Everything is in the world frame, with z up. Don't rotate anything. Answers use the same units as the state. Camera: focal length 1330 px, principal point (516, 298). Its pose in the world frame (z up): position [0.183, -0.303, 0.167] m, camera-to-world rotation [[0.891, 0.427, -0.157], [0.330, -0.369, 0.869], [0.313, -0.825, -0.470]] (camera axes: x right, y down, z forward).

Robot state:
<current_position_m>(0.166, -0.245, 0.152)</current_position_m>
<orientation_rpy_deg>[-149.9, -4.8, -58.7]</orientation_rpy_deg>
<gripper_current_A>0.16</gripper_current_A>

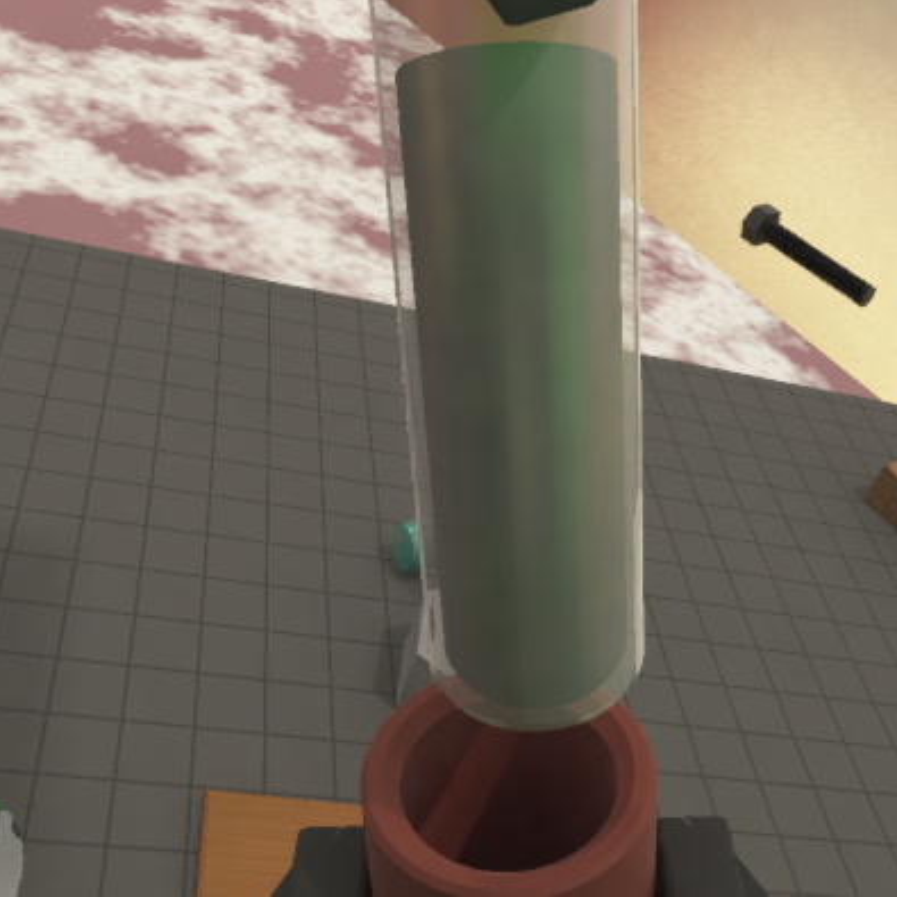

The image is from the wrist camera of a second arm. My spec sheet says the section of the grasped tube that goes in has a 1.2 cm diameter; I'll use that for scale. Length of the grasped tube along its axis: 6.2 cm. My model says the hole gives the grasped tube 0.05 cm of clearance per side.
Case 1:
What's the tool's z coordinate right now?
0.152

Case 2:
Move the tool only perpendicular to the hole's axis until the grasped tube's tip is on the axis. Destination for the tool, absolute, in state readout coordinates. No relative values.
(0.165, -0.246, 0.151)

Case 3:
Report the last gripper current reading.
0.16 A
